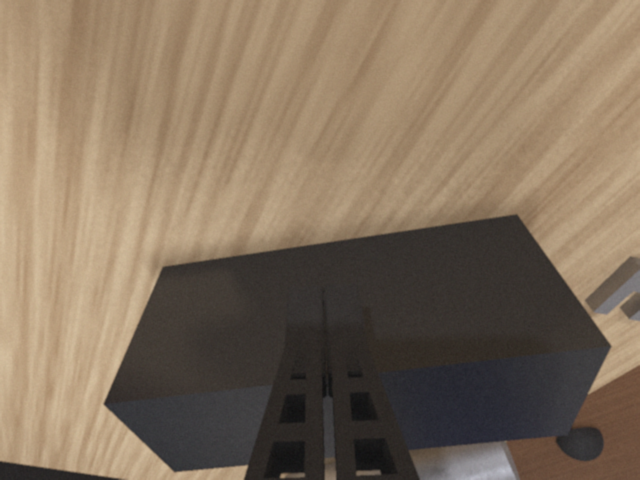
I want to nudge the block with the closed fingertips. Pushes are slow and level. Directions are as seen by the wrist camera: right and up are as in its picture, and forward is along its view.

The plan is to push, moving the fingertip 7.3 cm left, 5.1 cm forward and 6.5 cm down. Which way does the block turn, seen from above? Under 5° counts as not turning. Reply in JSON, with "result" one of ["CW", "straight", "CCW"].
{"result": "CCW"}

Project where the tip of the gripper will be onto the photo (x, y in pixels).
[140, 441]

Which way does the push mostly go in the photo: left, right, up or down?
left

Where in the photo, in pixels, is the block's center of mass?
[346, 343]

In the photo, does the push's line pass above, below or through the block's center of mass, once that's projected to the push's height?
Above it
